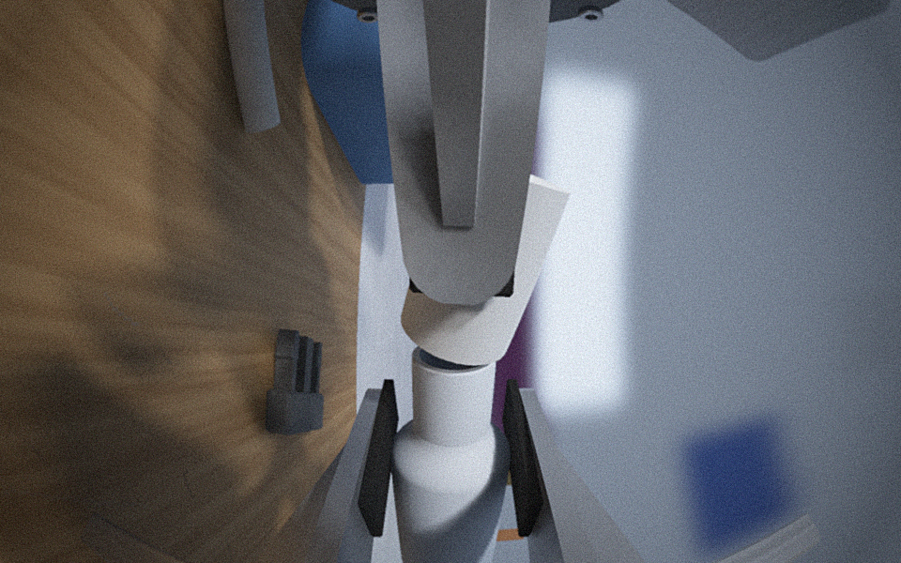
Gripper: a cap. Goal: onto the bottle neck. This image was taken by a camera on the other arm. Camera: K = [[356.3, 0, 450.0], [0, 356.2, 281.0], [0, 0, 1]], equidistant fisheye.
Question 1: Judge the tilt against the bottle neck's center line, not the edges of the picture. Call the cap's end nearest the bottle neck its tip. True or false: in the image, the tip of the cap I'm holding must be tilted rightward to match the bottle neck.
True
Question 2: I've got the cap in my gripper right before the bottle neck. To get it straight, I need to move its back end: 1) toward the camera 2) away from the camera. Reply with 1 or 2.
2
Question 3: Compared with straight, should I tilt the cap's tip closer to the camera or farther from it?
Closer to the camera.
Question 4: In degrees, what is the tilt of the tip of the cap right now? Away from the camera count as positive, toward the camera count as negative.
+9.5°
